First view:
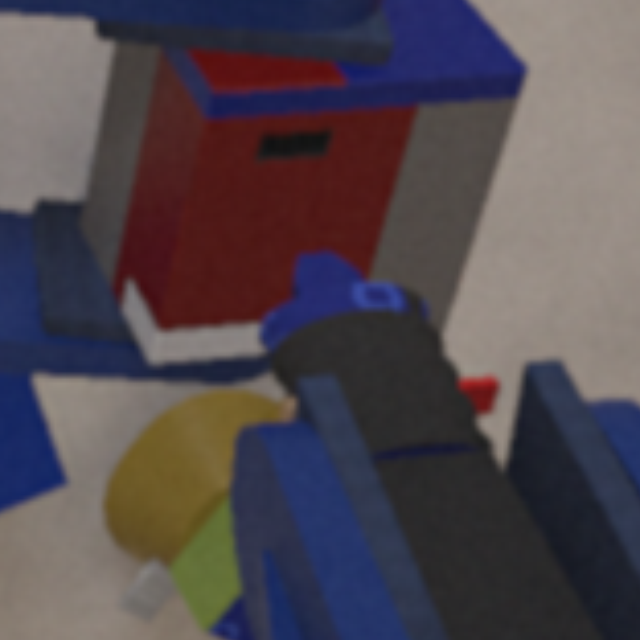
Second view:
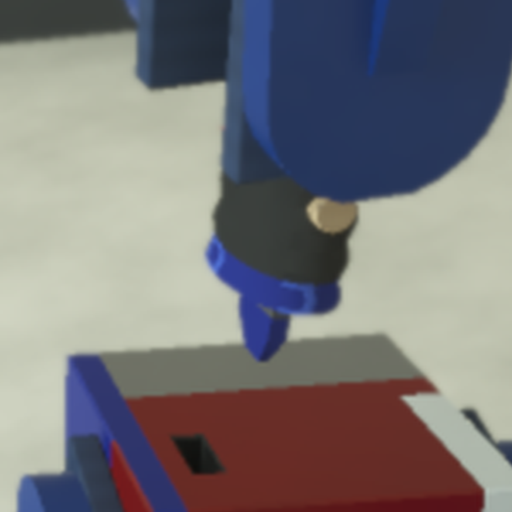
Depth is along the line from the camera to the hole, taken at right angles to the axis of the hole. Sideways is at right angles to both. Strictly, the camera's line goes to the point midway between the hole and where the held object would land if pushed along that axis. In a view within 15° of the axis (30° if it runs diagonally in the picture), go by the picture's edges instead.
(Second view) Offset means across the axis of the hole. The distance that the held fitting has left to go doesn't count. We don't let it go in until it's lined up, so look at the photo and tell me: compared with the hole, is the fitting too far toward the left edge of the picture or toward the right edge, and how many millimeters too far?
Toward the right edge, 3 mm
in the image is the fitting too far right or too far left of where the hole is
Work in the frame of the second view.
too far right
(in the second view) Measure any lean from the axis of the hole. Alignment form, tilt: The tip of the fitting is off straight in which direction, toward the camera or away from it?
The tip is off straight by 3° away from the camera.
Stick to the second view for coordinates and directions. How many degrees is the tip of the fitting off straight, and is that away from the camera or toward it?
3°, away from the camera
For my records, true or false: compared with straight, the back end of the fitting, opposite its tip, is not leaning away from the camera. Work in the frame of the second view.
True
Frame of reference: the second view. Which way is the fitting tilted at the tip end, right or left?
Left
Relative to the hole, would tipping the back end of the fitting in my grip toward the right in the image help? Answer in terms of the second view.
No
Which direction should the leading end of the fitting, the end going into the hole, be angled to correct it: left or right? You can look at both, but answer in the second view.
right
